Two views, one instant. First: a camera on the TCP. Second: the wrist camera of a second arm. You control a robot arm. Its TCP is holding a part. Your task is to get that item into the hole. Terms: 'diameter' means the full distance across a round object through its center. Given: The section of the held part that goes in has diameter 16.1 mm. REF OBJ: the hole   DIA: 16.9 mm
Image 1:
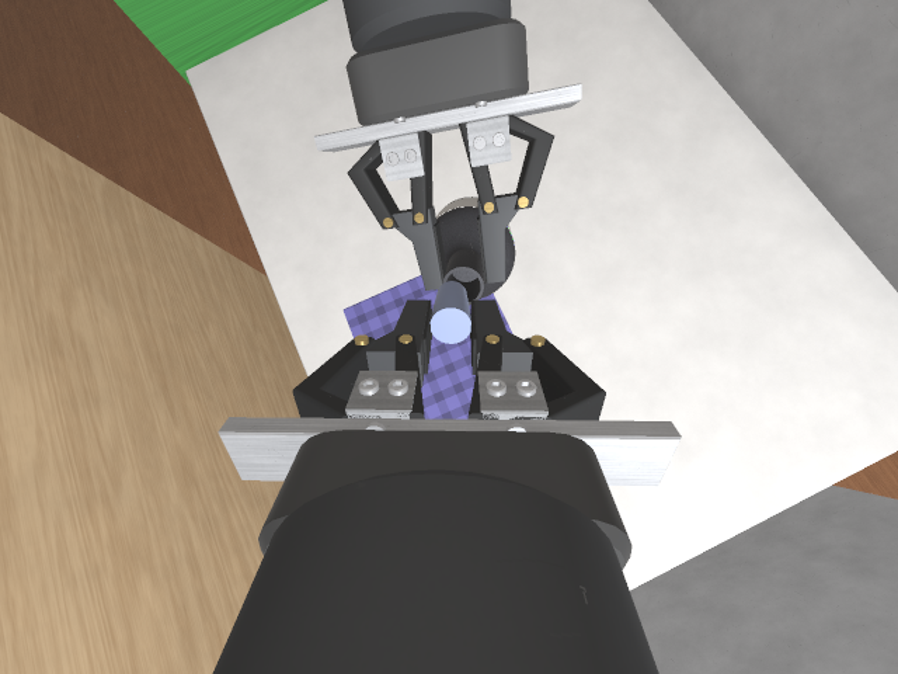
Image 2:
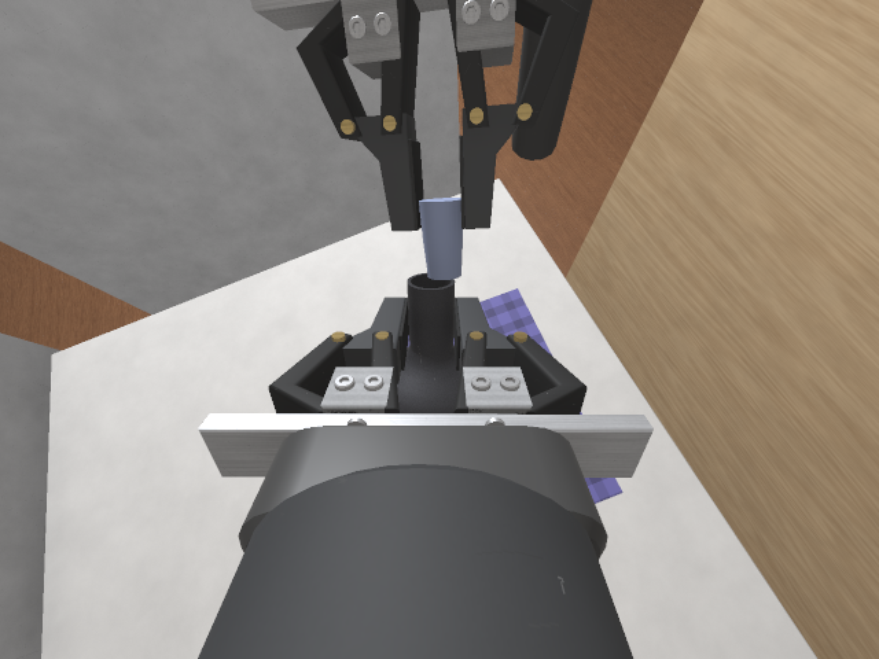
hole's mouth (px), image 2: (431, 280)
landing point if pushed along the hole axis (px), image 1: (452, 293)
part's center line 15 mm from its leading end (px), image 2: (442, 239)
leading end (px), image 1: (451, 294)
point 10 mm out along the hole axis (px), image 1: (461, 294)
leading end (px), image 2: (444, 275)
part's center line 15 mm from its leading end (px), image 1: (451, 309)
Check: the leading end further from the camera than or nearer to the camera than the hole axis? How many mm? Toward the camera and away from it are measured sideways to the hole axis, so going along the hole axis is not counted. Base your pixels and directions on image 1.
4 mm further
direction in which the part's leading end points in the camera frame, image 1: [0.03, -0.53, 0.85]
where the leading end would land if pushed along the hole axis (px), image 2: (444, 278)
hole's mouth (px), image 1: (463, 287)
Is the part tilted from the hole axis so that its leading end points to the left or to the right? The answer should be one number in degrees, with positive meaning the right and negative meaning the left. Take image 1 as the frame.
-4
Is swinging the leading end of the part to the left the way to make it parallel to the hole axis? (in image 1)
no
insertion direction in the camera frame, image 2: [0.00, 0.88, 0.47]
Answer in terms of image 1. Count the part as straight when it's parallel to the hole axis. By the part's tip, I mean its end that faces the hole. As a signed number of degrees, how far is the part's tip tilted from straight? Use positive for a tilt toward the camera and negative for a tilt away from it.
+3°
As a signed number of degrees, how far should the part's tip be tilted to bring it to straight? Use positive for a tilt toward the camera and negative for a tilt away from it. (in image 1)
-3°
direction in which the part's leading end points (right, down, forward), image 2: [0.06, 0.91, 0.41]
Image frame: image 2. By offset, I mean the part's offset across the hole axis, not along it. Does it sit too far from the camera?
Yes.
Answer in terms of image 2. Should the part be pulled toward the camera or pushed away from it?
pulled
